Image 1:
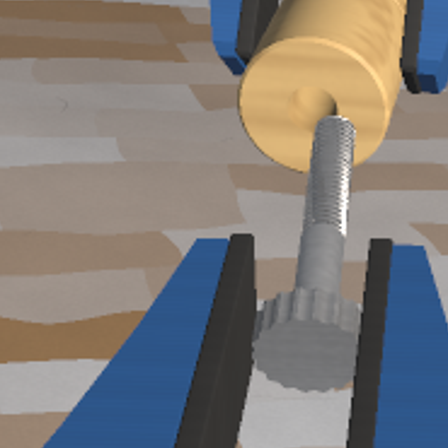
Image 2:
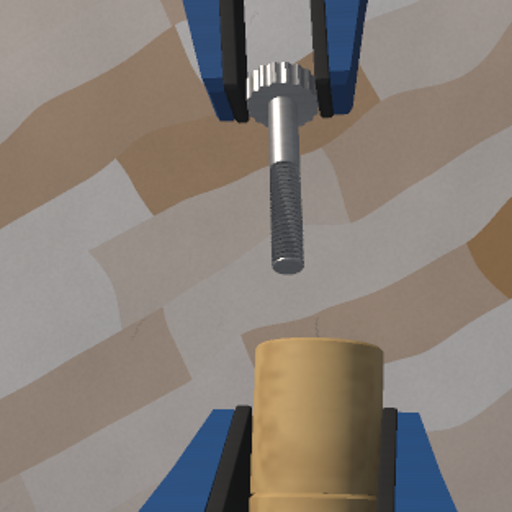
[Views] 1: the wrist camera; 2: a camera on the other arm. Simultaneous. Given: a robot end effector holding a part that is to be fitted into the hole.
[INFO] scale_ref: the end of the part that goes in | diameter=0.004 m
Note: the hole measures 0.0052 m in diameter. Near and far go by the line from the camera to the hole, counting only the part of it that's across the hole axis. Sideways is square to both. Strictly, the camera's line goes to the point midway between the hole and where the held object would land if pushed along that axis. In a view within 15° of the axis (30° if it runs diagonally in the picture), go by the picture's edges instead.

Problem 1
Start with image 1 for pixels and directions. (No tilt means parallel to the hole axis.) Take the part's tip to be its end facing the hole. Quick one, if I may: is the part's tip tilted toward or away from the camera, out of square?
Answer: Toward

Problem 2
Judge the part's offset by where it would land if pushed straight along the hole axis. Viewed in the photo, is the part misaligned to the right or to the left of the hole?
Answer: Right

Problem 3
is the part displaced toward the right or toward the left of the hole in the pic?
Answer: toward the right

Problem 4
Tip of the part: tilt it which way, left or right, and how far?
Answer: 10° to the right

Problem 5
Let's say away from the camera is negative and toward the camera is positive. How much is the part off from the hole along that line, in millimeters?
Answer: +4 mm

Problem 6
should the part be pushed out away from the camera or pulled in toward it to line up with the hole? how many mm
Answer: pushed out away from the camera, 4 mm

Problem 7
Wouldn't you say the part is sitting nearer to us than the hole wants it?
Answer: Yes
